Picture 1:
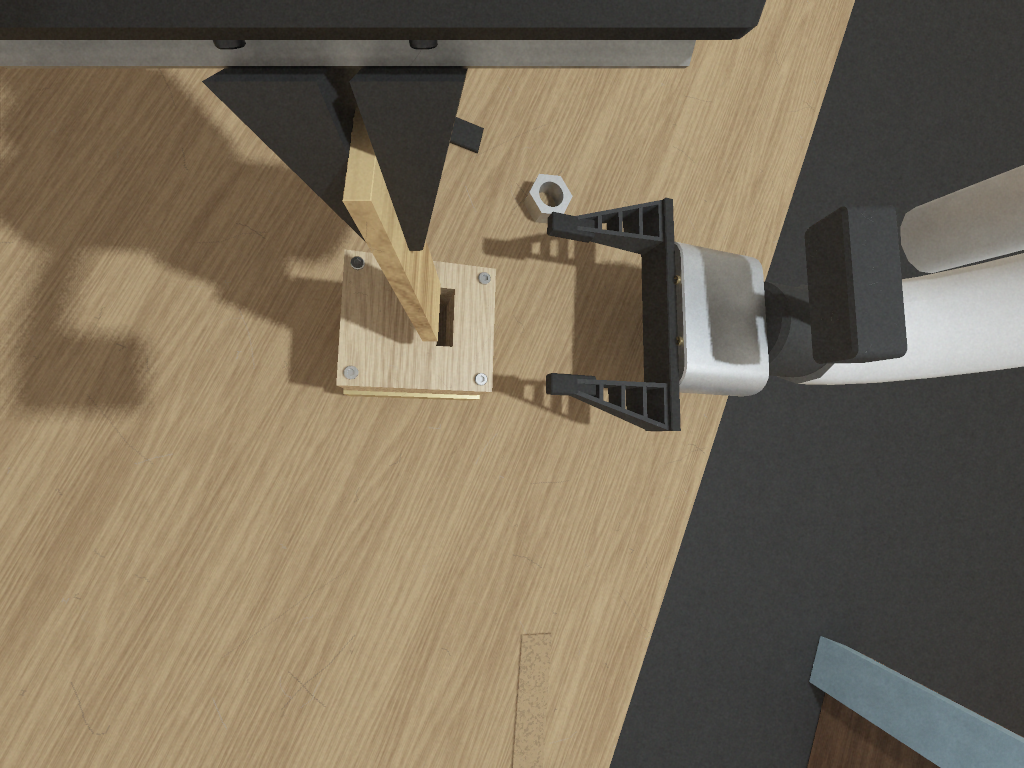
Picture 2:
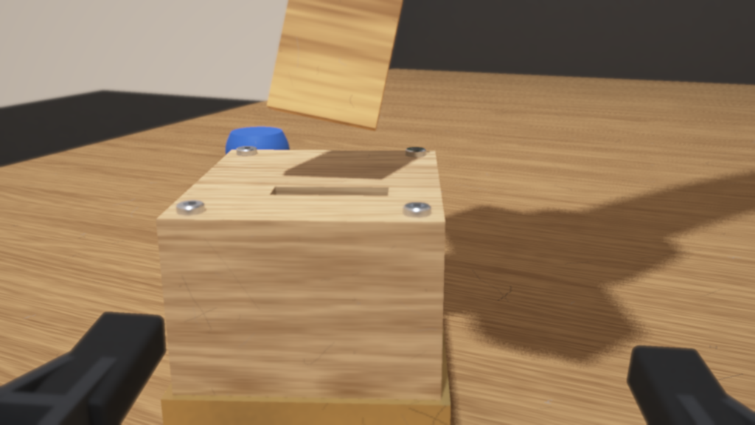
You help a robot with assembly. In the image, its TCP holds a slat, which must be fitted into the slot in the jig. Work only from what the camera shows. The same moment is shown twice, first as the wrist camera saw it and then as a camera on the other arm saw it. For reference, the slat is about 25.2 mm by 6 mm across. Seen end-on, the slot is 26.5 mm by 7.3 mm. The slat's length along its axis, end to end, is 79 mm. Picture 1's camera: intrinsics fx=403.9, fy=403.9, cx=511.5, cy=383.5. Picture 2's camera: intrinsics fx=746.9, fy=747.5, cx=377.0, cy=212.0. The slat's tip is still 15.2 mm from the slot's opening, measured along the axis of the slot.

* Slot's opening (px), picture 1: (445, 317)
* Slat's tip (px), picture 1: (431, 312)
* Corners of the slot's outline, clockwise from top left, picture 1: (438, 287), (454, 289), (452, 346), (436, 345)
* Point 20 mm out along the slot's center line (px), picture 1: (451, 305)
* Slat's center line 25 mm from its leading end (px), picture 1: (418, 280)
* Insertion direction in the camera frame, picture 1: [-0.27, 0.07, 0.96]
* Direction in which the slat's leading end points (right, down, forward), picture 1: [0.00, 0.27, 0.96]
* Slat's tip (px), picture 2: (322, 119)
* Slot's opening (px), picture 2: (330, 191)
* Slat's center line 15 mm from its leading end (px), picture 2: (335, 55)
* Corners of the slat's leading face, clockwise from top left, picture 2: (266, 106), (375, 129), (375, 131), (270, 109)
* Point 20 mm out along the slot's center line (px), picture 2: (328, 102)
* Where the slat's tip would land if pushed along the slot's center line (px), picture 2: (323, 182)
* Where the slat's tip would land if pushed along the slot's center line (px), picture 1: (429, 320)
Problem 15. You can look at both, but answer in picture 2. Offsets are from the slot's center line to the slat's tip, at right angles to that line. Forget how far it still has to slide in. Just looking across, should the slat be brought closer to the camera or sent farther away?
closer
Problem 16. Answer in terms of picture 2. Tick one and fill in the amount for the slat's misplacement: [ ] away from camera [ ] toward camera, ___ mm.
Away from camera, 7.4 mm
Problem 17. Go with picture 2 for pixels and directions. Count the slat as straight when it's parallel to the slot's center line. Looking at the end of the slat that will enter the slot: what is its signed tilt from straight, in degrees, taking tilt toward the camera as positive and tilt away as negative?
14.7°
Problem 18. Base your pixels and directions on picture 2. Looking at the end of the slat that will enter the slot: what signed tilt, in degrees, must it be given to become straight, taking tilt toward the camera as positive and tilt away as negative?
-14.7°
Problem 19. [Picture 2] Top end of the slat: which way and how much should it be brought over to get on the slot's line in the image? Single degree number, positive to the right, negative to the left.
-13.0°
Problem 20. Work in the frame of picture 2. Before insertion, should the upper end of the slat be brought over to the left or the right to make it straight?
left
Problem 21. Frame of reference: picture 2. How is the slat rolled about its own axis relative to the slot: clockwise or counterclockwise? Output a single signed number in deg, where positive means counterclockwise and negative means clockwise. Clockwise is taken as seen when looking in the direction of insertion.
0.0
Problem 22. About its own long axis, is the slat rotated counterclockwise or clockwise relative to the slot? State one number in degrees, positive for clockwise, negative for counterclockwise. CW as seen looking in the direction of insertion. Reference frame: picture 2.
0.0
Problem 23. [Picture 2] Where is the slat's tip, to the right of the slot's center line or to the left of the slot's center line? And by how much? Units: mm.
Left, 1.4 mm
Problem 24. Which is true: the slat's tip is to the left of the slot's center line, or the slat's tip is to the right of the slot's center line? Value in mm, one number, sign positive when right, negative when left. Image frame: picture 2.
-1.4
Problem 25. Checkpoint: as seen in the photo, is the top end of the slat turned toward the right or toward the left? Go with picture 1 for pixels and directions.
left
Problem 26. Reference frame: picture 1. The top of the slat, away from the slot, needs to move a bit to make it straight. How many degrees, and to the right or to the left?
15.5° to the right
